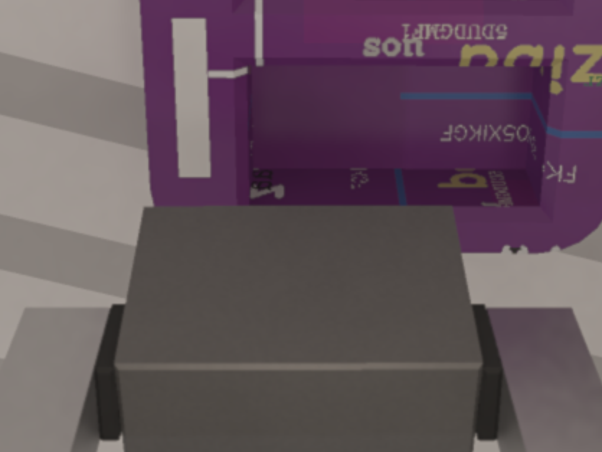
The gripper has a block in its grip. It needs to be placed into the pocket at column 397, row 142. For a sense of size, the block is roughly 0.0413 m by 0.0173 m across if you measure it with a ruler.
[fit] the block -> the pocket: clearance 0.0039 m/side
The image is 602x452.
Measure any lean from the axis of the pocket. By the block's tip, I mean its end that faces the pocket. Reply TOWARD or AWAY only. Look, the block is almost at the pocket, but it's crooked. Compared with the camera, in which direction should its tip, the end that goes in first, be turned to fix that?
AWAY

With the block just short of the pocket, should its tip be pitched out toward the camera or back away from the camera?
Back away from the camera

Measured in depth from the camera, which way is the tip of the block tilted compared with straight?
Toward the camera

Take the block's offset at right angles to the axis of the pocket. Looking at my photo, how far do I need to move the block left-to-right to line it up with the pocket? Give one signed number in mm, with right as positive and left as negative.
+16.1 mm

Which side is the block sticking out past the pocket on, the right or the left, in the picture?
left

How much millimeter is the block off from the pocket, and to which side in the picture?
16.1 mm to the left

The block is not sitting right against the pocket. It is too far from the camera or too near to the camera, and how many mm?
Too far from the camera, by 0.7 mm.
